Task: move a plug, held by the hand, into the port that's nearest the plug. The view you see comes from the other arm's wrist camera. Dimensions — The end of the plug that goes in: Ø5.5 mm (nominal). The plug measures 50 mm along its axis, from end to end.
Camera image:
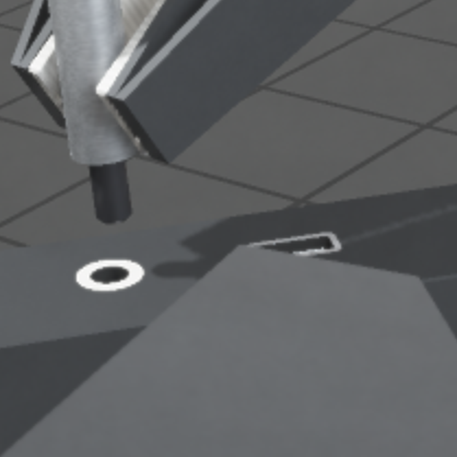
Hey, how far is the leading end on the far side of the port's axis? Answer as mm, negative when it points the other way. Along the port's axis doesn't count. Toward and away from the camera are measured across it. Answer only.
+1.3

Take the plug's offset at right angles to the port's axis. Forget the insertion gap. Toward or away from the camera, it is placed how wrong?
Too far away from the camera

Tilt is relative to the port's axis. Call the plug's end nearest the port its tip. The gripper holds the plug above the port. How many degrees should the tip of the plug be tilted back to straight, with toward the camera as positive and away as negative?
-2°

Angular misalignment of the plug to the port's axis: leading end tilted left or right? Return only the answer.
right

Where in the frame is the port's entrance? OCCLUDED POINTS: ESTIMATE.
(109,275)

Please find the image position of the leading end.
(114,219)

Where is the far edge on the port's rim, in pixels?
(108,266)

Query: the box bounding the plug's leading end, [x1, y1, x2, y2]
[102, 214, 127, 224]

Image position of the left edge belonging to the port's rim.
(89,276)

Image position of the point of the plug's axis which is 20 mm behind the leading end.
(97,94)

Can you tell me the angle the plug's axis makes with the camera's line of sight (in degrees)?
67

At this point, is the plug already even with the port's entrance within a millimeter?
no

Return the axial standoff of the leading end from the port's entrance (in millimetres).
8.6

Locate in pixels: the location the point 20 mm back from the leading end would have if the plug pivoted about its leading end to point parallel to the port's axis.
(102,95)

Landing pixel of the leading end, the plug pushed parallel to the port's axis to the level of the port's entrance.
(119,270)
